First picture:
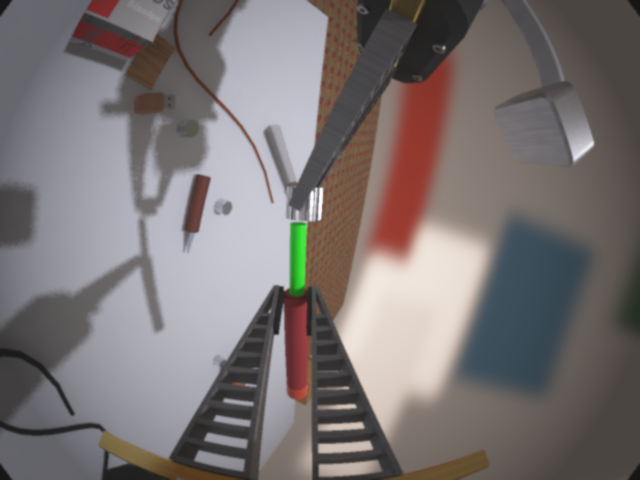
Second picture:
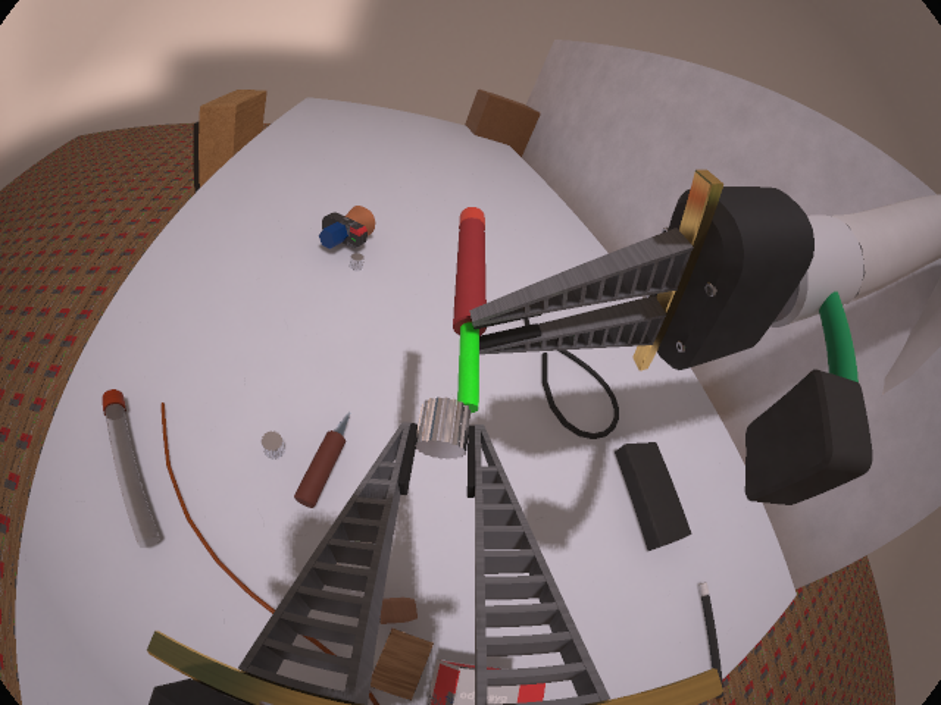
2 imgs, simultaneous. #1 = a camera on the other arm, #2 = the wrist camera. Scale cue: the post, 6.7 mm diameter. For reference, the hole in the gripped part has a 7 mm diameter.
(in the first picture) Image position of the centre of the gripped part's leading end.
(302, 218)
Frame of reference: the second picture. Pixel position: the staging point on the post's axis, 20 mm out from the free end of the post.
(466, 471)
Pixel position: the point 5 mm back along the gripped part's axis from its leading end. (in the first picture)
(303, 206)
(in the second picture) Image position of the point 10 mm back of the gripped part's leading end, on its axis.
(441, 439)
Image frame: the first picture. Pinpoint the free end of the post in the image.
(298, 223)
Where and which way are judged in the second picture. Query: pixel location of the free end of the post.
(467, 408)
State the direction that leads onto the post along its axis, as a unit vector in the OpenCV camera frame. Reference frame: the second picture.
[0.02, -0.81, 0.59]
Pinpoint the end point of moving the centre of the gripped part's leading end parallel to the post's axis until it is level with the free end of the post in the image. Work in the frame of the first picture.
(302, 220)
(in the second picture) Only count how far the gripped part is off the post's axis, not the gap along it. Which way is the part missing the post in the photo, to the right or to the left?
It's missing it to the left.
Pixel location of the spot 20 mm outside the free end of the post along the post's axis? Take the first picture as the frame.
(300, 173)
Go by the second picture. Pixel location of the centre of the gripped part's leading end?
(446, 409)
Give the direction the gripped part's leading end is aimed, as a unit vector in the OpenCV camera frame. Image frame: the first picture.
[-0.07, 0.97, 0.22]
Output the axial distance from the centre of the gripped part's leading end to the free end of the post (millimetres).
0.8
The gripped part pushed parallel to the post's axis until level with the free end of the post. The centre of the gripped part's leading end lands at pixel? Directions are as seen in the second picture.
(446, 407)
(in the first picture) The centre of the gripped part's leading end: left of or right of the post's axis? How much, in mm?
1.9 mm right
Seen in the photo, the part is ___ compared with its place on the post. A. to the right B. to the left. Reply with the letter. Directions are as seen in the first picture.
A
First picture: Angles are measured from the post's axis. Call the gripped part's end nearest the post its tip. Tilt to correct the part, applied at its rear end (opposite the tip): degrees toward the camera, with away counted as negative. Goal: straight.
5°
